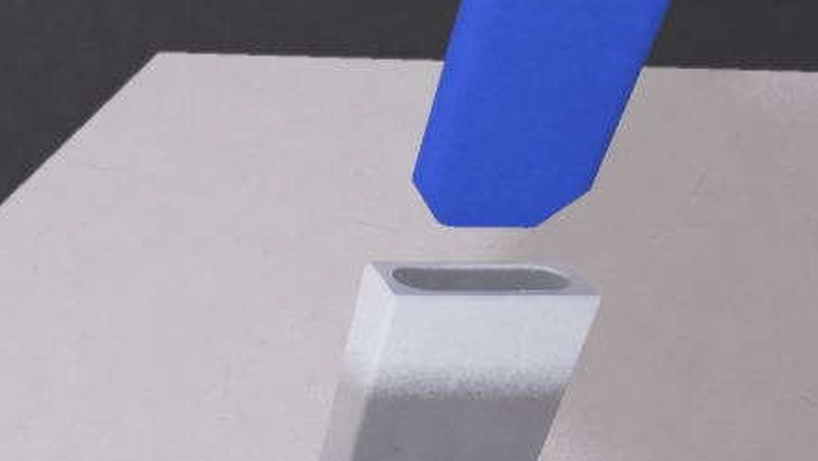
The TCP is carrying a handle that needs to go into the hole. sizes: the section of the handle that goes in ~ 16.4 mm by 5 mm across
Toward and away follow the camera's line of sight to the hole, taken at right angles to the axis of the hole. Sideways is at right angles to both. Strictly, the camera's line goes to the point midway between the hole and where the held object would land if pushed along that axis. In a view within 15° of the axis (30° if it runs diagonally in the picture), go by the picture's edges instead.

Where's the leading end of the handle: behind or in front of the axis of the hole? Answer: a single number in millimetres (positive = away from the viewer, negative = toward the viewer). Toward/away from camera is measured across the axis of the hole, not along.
2.2
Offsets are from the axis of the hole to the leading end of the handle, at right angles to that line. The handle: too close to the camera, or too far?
Too far
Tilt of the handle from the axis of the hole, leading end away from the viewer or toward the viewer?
away
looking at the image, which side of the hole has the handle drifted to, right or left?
left
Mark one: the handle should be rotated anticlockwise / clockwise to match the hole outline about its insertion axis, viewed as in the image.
anticlockwise
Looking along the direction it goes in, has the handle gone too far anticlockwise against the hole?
No
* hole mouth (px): (481, 277)
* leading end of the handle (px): (487, 219)
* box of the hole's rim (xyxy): [392, 265, 571, 290]
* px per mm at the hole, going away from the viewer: 3.9
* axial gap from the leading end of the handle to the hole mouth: 5.0 mm
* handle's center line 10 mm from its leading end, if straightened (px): (519, 114)
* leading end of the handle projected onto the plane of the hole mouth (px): (472, 267)
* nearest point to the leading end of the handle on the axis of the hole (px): (496, 229)
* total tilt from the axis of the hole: 9°
